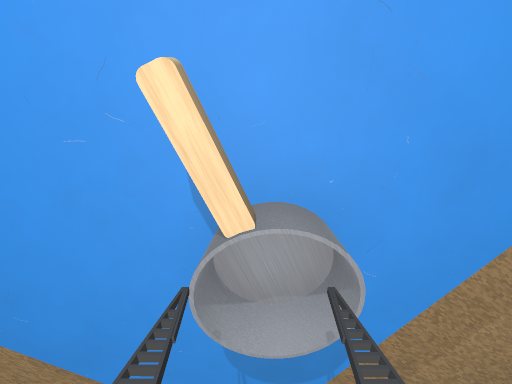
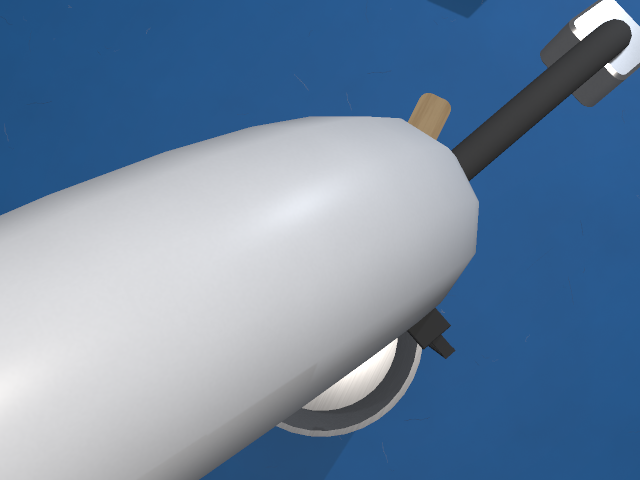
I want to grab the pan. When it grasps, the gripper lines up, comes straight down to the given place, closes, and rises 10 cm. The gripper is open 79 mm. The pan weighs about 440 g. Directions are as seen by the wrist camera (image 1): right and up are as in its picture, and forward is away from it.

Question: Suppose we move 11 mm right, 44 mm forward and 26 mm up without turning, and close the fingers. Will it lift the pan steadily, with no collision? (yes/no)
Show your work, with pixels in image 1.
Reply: Open fingertips: (218, 232) and (326, 232)
Their height above the table: 28 mm
Way in: a finger hits the pan at (212, 250).
Answer: no

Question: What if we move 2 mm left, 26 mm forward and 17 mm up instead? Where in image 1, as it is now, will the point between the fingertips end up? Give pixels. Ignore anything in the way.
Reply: (254, 250)
